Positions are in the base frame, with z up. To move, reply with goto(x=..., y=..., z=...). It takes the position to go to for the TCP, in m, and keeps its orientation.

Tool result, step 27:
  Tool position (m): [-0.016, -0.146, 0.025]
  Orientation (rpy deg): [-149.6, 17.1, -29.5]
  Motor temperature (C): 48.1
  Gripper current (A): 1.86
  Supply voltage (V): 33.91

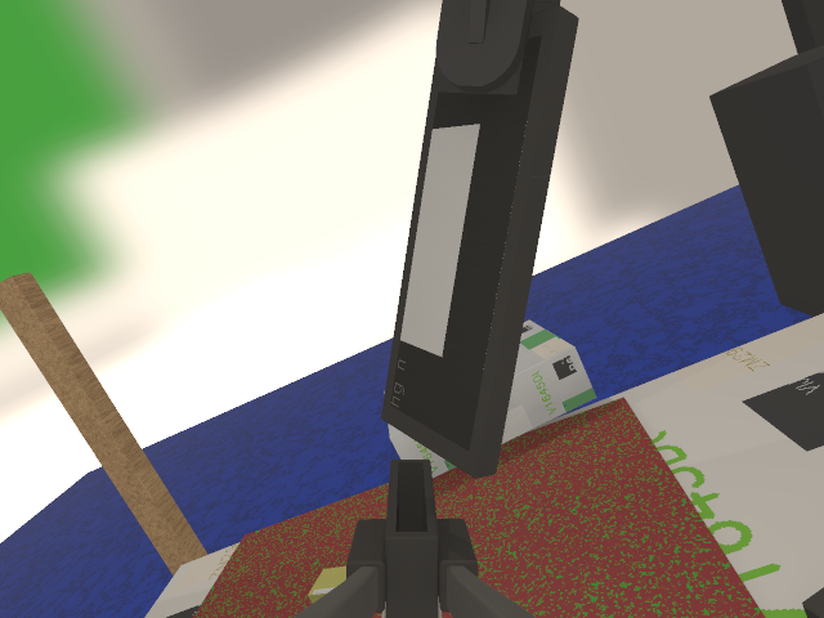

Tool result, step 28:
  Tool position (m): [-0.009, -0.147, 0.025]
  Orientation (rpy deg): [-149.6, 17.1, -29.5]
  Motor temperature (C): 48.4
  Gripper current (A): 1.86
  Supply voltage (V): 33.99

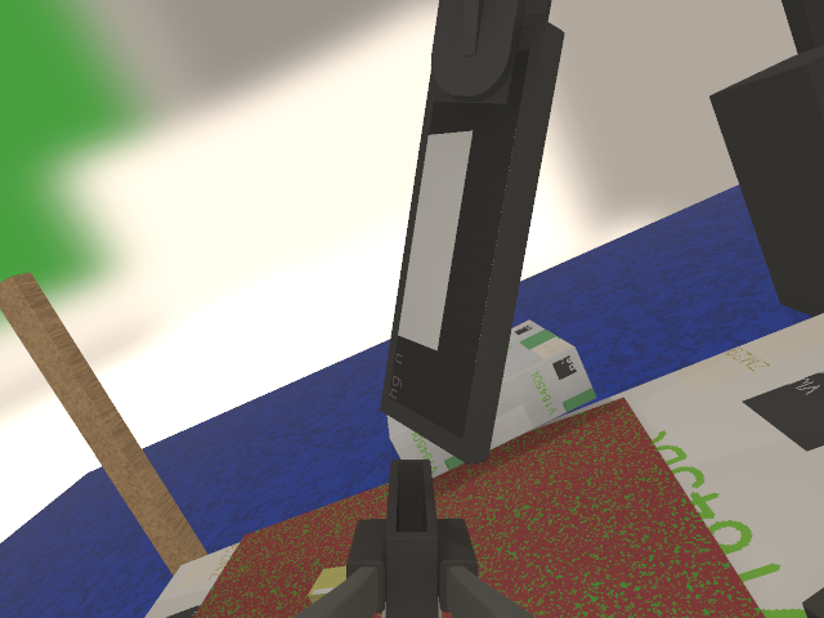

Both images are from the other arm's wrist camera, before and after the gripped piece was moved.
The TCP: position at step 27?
[-0.016, -0.146, 0.025]

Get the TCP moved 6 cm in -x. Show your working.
Now at [-0.009, -0.147, 0.025]
Move by [-0.060, 0.000, 0.000]
x: -0.009 - 0.060 = -0.069
y: -0.147 + 0.000 = -0.147
z: 0.025 + 0.000 = 0.025
Final answer: goto(x=-0.069, y=-0.147, z=0.025)
